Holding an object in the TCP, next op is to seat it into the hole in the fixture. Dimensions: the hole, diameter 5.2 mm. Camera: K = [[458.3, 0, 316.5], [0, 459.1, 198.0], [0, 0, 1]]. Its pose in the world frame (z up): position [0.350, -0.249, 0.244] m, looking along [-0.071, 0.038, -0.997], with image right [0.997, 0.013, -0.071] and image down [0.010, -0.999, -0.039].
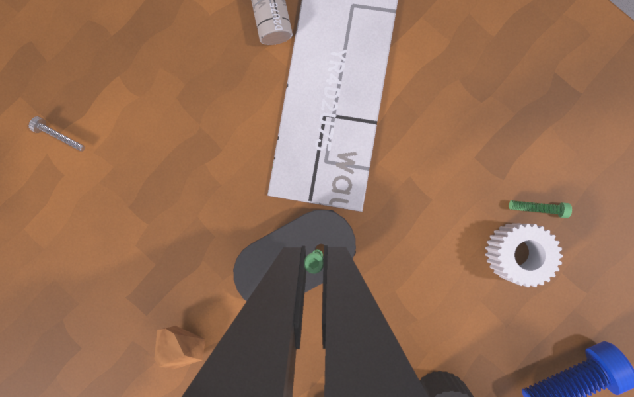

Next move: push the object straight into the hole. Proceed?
Yes. It's lined up and straight, so guide it straight in.
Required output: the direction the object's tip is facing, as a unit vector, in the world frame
[-0.02, 0.03, -1.00]
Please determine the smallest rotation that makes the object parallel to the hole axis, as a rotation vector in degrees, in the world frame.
[-2, -1, 0]
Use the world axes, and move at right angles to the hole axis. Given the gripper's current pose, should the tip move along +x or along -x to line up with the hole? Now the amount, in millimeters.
+x, 0.1 mm
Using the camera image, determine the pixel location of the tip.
[317, 255]
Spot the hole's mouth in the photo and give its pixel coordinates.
[321, 250]
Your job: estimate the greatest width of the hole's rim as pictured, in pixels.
13 px
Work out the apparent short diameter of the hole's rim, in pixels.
13 px
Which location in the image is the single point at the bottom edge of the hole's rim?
[321, 256]
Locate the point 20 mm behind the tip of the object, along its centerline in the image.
[314, 262]
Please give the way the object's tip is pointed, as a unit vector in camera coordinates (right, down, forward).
[0.05, 0.01, 1.00]
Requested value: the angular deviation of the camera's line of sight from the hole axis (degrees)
6°
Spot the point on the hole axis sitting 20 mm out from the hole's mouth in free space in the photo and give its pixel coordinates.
[317, 254]
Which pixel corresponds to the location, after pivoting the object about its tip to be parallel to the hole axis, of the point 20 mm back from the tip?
[312, 260]
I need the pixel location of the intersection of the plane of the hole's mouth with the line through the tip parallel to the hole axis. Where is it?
[320, 251]
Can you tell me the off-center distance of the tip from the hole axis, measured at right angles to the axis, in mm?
0.3 mm
